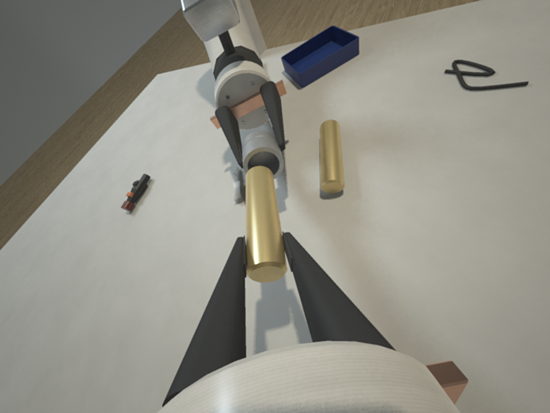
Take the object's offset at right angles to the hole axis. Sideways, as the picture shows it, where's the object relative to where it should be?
Too far left
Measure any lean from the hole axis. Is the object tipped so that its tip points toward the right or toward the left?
Its tip points toward the right.
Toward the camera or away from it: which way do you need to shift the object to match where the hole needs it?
Toward
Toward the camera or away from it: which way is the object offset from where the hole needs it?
Away
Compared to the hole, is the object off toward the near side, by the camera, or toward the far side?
Toward the far side, 2.8 mm.
